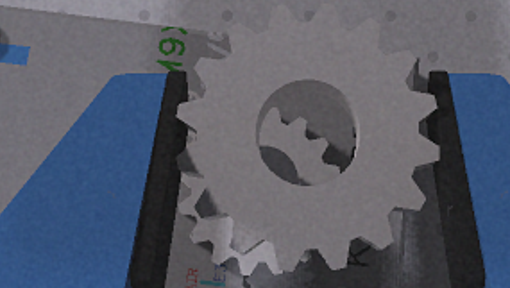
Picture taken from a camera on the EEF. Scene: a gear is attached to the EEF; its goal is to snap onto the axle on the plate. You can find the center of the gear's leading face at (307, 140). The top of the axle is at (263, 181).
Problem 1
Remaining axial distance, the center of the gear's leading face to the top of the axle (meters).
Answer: Can't tell exactly from nearly end-on: probably 0.0210 to 0.0350 m. A look from the side would help.

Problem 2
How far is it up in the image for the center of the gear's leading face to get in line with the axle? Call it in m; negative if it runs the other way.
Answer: -0.0018

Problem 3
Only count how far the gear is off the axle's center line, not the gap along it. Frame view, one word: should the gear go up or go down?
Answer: down
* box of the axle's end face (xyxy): [228, 145, 298, 217]

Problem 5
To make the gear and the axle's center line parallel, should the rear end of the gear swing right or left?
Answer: right

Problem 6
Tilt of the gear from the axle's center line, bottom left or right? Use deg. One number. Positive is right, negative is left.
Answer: 4
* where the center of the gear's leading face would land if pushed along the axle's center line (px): (290, 166)
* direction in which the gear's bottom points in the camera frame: [0.00, 0.32, 0.95]
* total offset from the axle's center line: 0.0037 m
